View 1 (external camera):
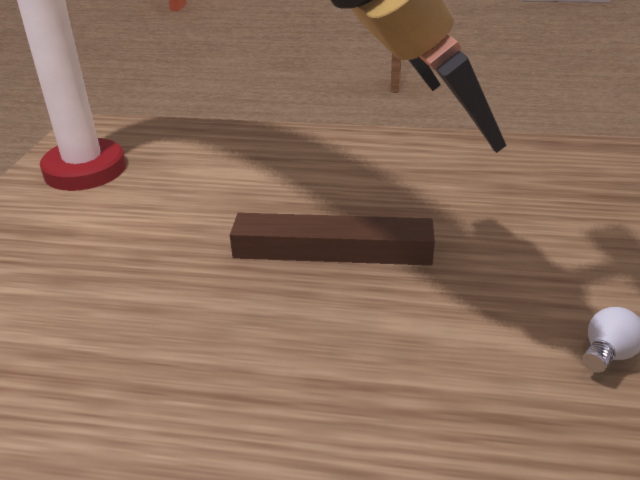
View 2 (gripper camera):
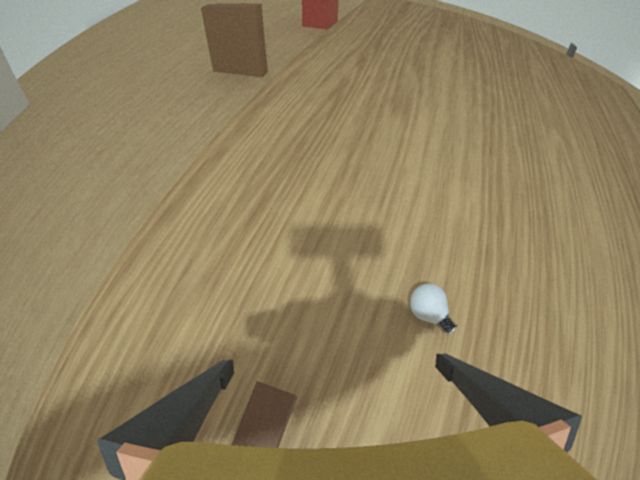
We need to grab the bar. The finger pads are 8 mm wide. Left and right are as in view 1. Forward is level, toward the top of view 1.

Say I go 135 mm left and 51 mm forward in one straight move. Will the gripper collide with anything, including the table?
No.
